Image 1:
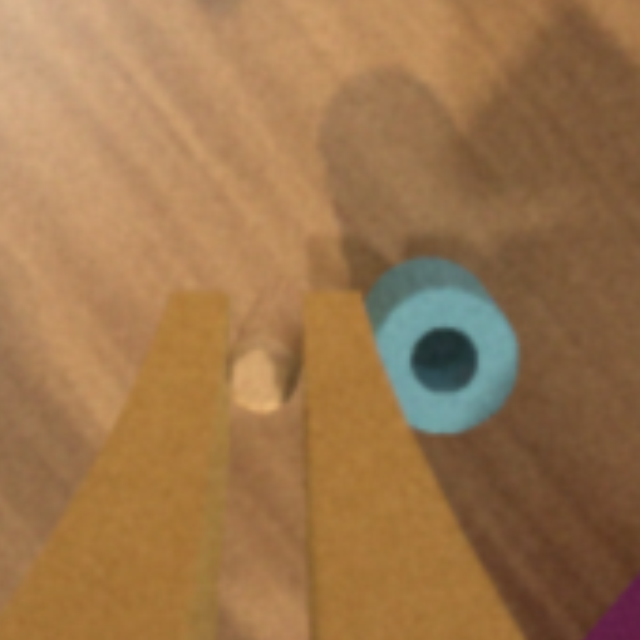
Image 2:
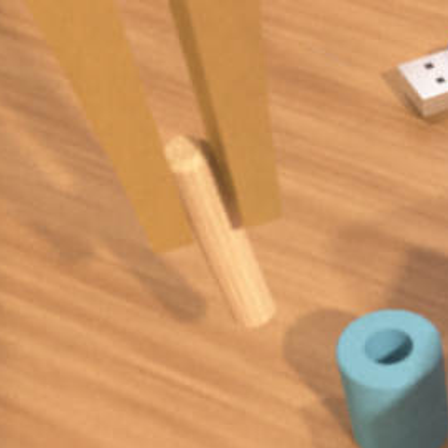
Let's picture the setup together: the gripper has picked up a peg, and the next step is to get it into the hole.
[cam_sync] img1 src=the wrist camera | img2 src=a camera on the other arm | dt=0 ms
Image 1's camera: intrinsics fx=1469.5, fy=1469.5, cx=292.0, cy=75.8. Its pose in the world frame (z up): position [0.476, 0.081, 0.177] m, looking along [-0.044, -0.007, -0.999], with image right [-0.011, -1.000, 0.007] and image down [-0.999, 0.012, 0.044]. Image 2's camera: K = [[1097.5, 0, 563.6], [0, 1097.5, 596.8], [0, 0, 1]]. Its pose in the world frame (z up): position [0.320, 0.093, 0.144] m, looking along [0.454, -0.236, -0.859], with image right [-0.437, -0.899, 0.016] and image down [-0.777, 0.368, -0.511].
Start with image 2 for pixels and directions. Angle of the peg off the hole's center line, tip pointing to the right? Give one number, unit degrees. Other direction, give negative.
5

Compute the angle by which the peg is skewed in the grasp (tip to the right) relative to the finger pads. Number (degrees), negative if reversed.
5

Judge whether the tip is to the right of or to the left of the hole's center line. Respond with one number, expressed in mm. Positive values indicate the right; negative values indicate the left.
-18

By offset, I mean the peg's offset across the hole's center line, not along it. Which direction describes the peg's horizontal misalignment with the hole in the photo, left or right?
Left

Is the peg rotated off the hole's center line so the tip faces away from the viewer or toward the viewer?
away

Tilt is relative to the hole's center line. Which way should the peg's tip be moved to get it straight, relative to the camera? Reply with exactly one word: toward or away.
toward
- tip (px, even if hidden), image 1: [287, 302]
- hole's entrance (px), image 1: [444, 360]
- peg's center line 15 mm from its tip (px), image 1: [275, 336]
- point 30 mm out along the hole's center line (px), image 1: [482, 440]
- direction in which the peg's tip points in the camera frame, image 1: [0.08, -0.06, 1.00]
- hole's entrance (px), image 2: [388, 346]
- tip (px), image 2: [255, 314]
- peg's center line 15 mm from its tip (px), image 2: [221, 237]
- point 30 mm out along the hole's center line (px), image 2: [360, 182]
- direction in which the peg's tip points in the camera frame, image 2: [0.05, 0.47, 0.88]
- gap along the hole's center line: 7 mm
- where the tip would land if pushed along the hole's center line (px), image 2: [265, 346]
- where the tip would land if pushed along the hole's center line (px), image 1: [287, 290]
